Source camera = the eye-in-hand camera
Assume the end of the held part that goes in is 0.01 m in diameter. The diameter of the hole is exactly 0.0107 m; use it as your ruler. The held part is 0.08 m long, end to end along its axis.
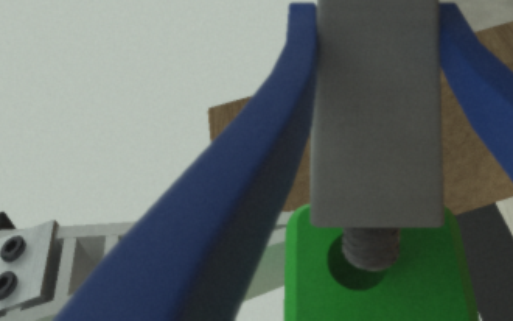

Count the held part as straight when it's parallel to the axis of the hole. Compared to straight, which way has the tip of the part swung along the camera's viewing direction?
Toward the camera
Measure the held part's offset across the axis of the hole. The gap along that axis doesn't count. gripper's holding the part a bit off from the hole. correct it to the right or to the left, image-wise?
to the left
